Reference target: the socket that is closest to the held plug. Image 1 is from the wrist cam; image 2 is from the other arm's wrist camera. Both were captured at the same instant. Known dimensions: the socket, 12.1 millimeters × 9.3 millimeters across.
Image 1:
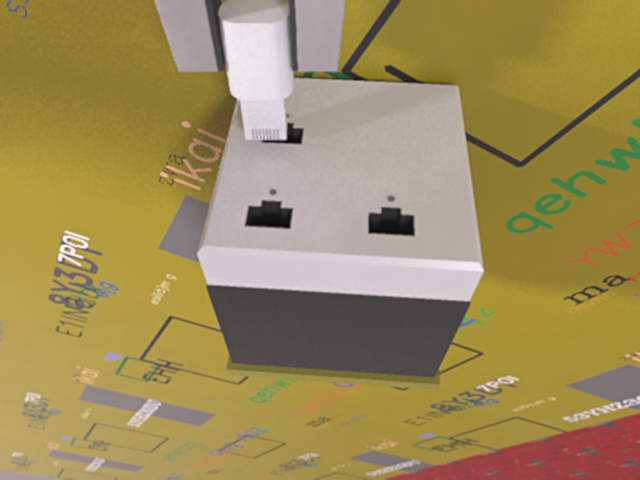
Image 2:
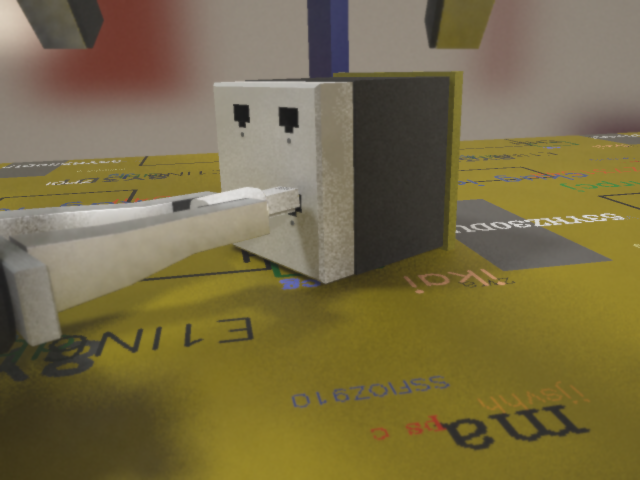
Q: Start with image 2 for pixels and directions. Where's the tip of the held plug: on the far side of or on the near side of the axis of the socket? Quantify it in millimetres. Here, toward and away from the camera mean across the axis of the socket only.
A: Near side, 4.8 mm
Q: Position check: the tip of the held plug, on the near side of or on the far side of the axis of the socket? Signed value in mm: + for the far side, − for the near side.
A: -4.8
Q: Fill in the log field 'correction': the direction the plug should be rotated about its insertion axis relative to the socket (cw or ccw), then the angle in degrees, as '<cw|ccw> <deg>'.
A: cw 4
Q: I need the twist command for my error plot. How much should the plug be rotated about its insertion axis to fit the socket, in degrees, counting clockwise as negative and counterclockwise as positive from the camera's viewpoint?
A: -4°
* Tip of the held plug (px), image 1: (266, 132)
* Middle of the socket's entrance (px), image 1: (282, 135)
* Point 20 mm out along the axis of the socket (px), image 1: (278, 78)
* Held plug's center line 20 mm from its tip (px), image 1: (260, 71)
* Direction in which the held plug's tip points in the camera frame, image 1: [0.00, 0.62, 0.79]
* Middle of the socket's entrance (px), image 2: (291, 201)
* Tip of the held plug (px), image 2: (289, 196)
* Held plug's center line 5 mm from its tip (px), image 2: (279, 198)
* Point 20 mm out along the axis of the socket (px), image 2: (247, 210)
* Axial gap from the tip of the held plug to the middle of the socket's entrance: 3.8 mm
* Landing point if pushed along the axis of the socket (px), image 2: (298, 194)
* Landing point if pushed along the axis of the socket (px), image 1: (267, 142)
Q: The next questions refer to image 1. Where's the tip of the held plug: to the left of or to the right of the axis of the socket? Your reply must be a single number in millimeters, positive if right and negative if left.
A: -4.6
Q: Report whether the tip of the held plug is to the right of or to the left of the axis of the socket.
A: Left
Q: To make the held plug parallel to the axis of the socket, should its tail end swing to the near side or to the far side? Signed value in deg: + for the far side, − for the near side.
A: -2
